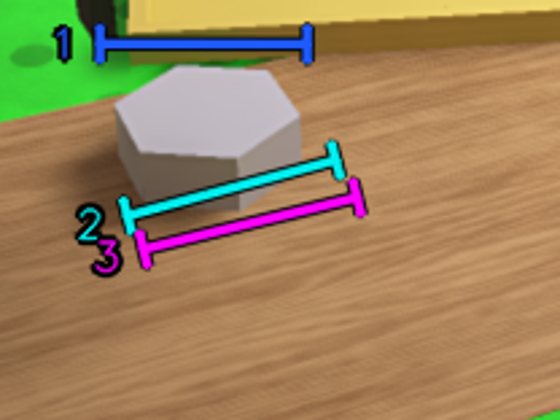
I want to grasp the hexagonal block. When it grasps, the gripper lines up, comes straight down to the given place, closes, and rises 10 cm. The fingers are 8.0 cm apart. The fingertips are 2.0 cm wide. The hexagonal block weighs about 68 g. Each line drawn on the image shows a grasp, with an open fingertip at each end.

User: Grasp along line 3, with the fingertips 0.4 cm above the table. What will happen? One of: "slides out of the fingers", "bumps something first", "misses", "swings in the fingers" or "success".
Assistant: misses
